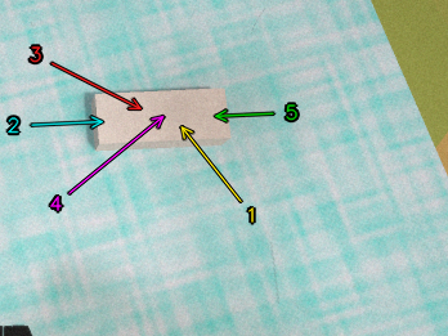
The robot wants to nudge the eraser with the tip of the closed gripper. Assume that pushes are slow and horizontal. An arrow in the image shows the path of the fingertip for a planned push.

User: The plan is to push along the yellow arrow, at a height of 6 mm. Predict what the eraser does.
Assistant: It slides, and turns counterclockwise by about 15° (seen from above).
